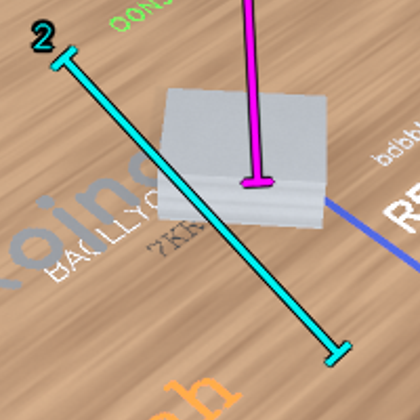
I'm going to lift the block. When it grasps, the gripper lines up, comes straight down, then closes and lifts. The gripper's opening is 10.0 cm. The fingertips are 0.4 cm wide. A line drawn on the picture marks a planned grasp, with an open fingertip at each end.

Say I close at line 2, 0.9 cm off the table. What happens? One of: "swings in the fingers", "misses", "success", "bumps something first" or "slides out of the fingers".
slides out of the fingers
